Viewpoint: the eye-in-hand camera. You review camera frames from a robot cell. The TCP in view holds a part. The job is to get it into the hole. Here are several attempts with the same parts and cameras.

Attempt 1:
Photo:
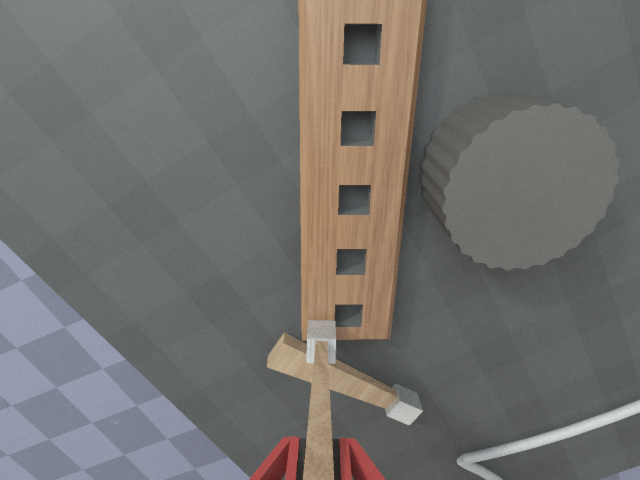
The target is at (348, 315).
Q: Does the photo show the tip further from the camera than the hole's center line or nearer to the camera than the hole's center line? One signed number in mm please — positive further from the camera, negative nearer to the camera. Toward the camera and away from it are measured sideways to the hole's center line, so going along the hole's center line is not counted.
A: 4
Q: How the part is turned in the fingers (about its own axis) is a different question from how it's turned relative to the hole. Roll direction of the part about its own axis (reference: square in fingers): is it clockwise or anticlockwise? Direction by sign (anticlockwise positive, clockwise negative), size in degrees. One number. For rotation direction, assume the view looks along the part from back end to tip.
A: 0.0
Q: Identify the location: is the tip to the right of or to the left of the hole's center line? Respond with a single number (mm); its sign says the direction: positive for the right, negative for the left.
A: -10
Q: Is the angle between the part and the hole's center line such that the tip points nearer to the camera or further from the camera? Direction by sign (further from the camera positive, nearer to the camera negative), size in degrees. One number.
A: 6.6
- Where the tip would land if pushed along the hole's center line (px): (321, 328)

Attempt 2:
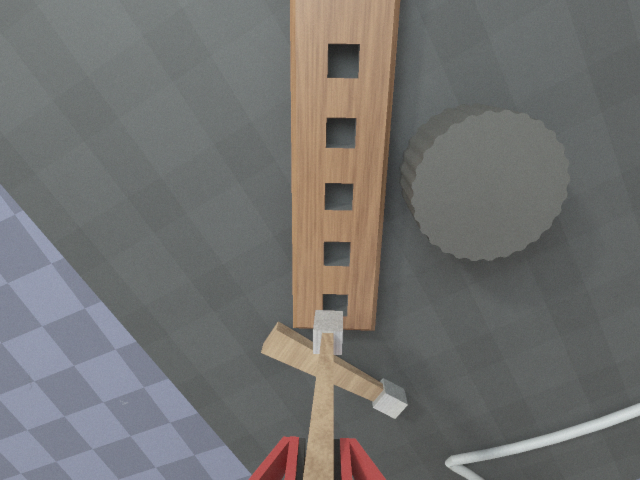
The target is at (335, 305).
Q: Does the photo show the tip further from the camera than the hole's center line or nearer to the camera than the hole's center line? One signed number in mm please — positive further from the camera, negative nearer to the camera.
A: -3
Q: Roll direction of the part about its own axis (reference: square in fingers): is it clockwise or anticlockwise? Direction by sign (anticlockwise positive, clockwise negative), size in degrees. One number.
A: 0.1
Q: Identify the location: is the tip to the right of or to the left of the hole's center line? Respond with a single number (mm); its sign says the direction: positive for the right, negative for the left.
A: -2
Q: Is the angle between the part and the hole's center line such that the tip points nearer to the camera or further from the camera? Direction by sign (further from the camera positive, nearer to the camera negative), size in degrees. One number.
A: -2.9
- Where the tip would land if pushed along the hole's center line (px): (329, 299)

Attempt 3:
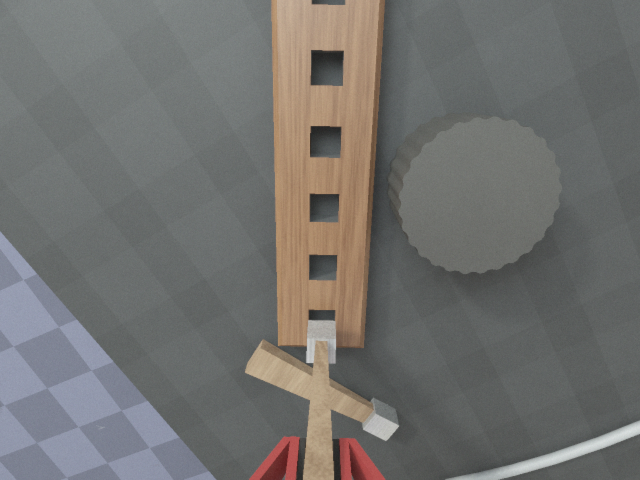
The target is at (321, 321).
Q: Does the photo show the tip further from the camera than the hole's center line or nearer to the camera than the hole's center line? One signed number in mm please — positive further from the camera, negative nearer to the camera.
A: 0
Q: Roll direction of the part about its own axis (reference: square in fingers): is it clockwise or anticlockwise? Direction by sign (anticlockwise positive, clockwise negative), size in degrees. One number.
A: 0.0
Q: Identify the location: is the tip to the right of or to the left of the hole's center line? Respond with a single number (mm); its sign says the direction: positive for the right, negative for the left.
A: 0
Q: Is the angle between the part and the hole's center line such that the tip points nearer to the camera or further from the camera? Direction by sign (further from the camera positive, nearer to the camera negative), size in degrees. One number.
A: 0.0
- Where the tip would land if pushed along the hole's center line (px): (321, 321)

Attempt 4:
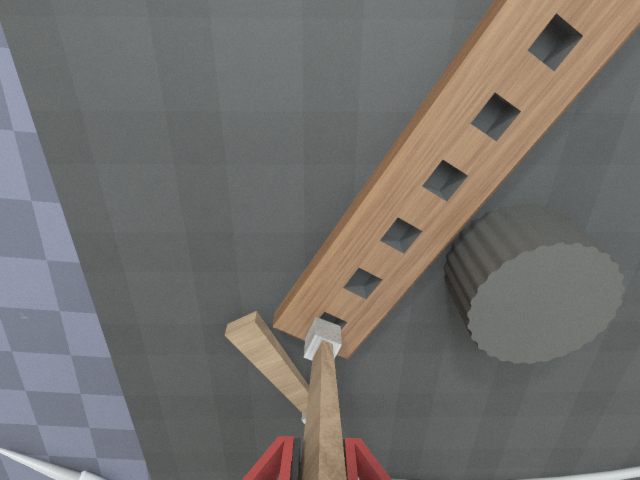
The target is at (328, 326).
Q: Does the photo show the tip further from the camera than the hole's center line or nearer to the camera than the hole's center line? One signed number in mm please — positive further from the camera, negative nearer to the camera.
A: 0
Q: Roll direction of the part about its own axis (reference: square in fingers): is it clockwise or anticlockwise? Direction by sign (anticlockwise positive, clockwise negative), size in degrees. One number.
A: -22.2
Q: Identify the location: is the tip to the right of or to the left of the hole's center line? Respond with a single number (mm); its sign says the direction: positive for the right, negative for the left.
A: -2
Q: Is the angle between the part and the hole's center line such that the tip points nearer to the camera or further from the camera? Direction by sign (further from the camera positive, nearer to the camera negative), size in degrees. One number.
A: 10.0
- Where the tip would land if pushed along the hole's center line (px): (322, 325)

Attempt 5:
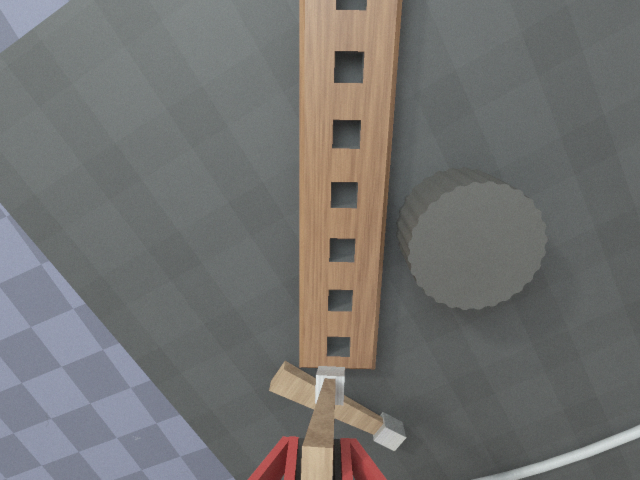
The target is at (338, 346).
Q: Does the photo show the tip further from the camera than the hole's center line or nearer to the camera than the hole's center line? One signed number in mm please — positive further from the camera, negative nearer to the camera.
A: -3
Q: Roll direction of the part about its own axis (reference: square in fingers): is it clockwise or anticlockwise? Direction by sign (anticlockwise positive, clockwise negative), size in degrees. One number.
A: -0.7
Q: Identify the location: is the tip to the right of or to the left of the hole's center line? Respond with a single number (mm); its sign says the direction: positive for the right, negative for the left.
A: -3
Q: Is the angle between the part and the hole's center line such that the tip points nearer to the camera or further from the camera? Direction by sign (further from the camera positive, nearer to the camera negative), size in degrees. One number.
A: 21.1
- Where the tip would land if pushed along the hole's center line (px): (330, 341)

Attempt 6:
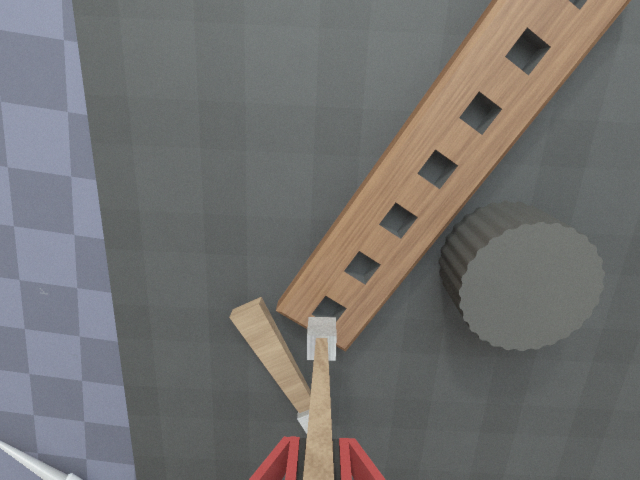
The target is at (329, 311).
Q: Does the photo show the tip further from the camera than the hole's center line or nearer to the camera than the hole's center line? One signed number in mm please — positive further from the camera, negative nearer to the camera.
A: 0
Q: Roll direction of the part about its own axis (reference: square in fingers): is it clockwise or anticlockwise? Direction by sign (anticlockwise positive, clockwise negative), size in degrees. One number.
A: 0.0
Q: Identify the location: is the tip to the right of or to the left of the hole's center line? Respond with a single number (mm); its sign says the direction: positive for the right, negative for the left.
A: -3
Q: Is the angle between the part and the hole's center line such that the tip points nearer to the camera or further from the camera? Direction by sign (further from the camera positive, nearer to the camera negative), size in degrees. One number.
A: -1.7
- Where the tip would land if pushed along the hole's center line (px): (322, 310)

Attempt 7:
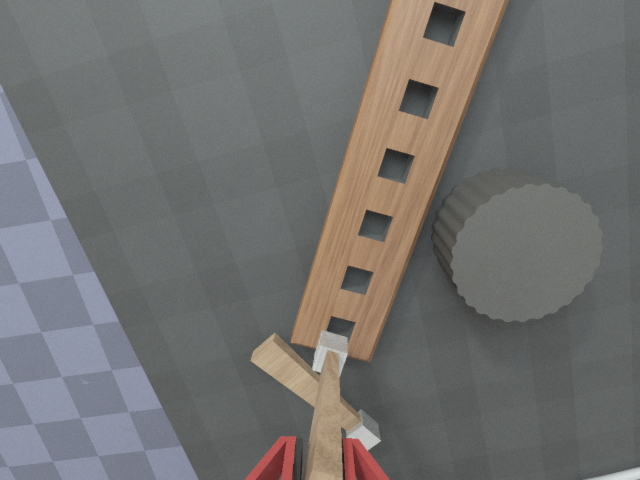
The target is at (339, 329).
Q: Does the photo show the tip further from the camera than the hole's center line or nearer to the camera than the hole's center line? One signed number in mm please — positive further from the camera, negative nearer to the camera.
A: -1
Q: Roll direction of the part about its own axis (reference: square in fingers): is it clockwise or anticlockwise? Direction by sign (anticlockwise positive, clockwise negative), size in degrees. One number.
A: -14.8
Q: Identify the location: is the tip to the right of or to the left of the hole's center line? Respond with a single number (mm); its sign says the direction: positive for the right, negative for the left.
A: -3
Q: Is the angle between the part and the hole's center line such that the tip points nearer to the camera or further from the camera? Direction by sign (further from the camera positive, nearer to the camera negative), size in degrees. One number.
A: 6.5
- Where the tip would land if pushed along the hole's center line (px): (330, 328)

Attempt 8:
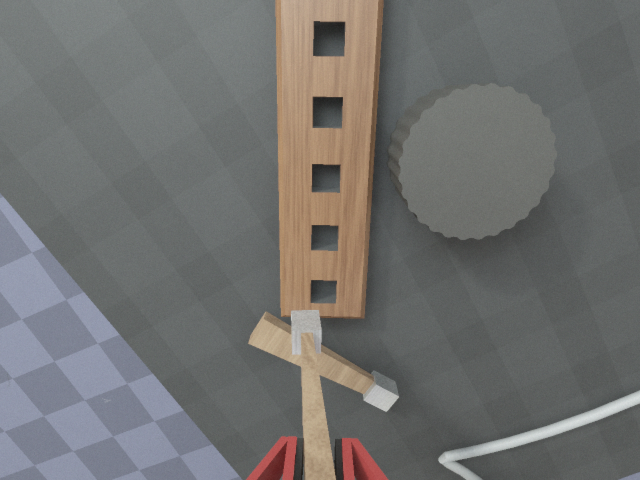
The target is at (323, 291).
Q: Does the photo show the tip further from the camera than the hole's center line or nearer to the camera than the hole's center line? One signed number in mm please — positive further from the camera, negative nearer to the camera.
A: 4
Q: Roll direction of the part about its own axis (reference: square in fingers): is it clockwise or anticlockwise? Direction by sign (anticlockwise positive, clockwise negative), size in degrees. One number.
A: -0.3
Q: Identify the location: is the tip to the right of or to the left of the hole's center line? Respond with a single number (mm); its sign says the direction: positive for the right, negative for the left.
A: -6
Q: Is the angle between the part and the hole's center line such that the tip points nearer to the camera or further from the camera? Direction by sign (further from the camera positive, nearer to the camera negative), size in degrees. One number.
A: -4.9
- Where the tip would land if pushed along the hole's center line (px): (306, 301)
